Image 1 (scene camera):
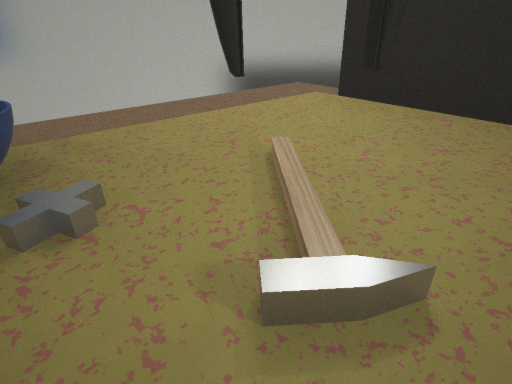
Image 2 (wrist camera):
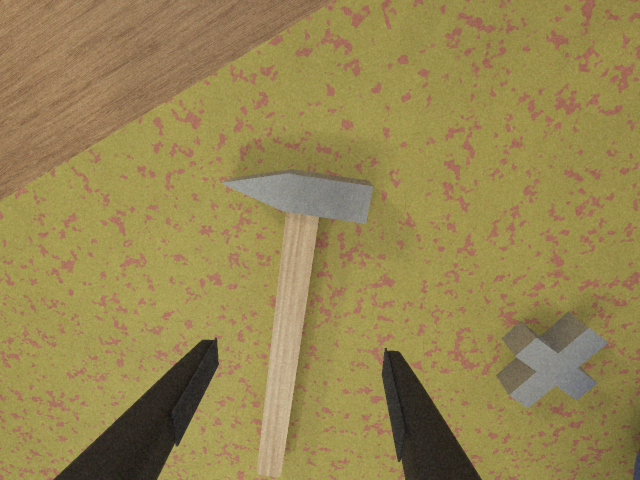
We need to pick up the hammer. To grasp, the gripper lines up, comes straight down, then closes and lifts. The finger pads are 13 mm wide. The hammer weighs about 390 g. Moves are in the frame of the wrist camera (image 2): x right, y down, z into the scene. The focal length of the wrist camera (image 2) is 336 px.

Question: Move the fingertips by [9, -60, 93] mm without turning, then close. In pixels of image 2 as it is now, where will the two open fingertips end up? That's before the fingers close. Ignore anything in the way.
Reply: [272, 219] and [370, 223]

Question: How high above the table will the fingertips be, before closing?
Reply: 10 mm

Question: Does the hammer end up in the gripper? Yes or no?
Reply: Yes
